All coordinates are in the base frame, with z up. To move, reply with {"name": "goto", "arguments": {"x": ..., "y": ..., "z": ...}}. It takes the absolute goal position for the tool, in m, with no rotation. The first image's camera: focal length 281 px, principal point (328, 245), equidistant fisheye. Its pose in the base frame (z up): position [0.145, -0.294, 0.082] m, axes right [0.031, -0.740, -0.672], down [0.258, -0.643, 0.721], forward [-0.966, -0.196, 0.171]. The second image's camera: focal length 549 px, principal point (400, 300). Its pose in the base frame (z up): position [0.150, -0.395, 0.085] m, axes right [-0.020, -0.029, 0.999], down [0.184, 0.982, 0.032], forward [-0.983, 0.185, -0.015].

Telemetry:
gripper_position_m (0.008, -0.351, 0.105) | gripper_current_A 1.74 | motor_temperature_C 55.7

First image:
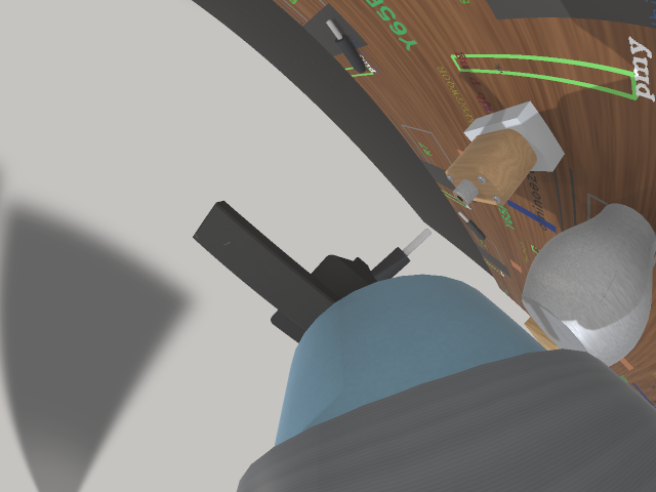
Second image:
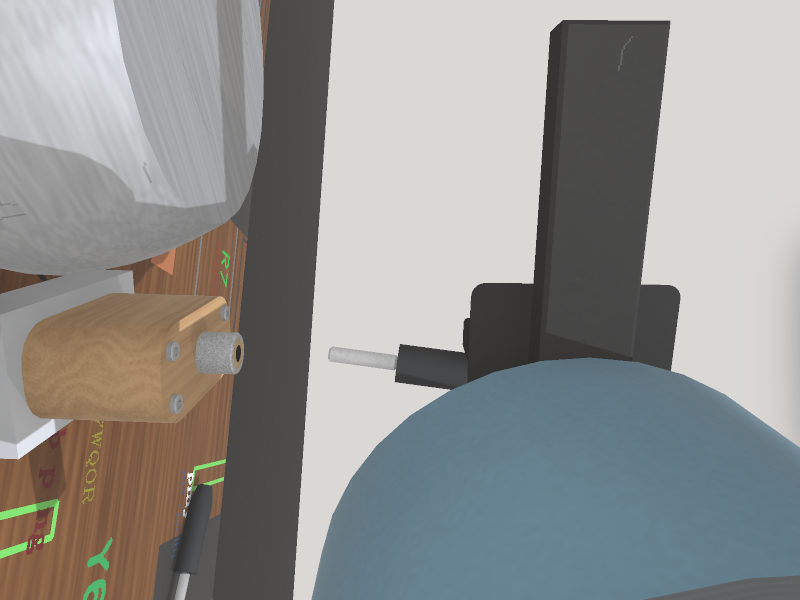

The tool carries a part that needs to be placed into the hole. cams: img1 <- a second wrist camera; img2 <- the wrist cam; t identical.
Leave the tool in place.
{"name": "goto", "arguments": {"x": 0.008, "y": -0.351, "z": 0.105}}
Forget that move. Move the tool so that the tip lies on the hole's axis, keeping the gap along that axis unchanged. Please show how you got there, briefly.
Now at (0.008, -0.351, 0.105)
Move by (0.002, 0.000, 0.000)
x: 0.008 + 0.002 = 0.010
y: -0.351 + 0.000 = -0.351
z: 0.105 + 0.000 = 0.105
Answer: {"name": "goto", "arguments": {"x": 0.010, "y": -0.351, "z": 0.105}}
